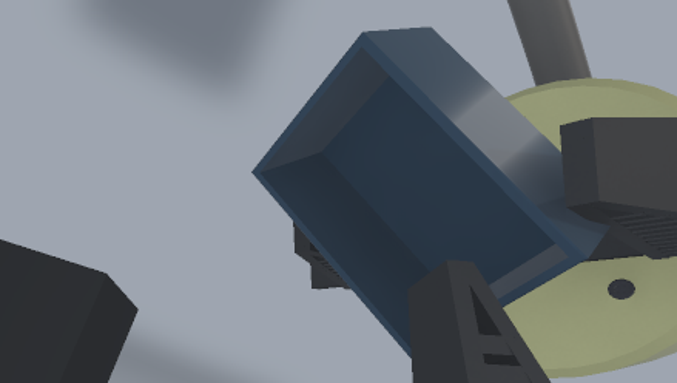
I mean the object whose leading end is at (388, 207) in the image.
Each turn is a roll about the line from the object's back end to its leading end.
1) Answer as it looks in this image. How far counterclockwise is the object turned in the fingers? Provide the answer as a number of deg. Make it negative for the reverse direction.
+29
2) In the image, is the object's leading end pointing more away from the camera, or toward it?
Toward
